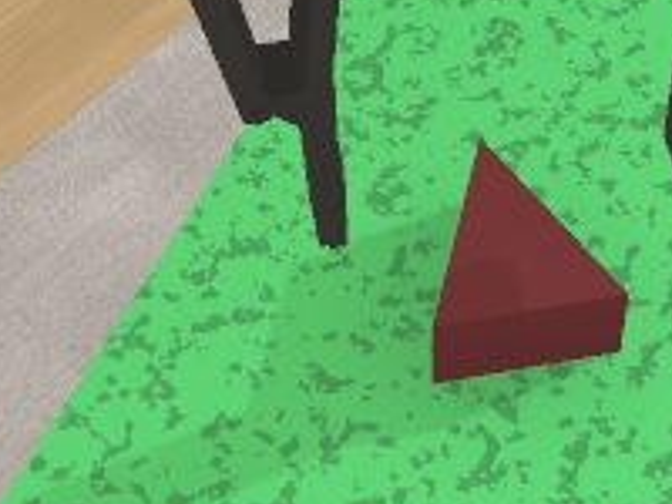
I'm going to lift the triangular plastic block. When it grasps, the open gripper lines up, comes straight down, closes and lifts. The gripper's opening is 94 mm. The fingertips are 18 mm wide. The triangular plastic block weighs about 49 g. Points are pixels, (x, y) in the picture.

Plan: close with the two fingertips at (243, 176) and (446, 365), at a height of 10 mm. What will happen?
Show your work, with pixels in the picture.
Way in: a finger hits the triangular plastic block at (484, 317).
Answer: A finger hits the triangular plastic block on the way in.
